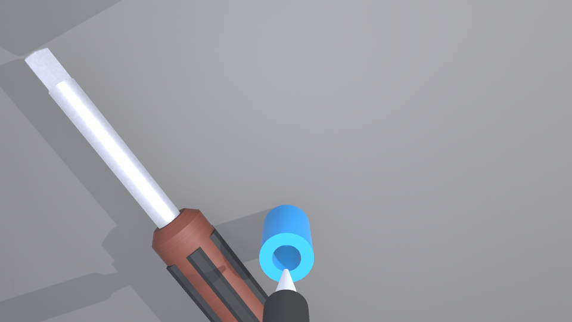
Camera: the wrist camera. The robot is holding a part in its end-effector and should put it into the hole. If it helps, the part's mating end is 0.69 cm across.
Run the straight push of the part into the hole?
Yes. It's lined up and straight, so slide it straight in.
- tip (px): x=286, y=271
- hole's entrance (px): x=286, y=258
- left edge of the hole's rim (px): x=272, y=258
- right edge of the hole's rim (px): x=301, y=258
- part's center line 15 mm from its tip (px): x=286, y=305
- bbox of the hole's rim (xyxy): [272, 245, 301, 271]
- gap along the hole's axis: 6.3 mm
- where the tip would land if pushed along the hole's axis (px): x=285, y=259
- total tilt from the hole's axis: 0.1 degrees
